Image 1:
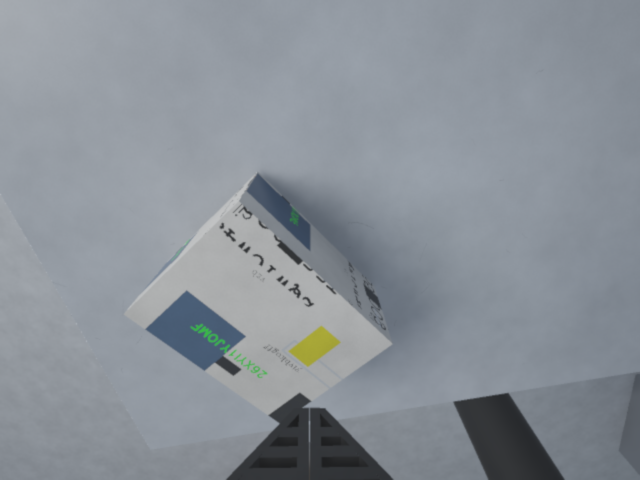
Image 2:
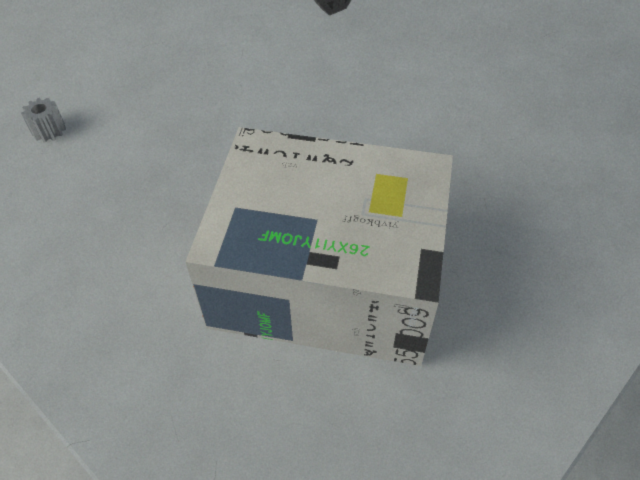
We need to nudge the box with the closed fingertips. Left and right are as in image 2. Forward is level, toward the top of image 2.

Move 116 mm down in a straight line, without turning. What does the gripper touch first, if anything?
The box
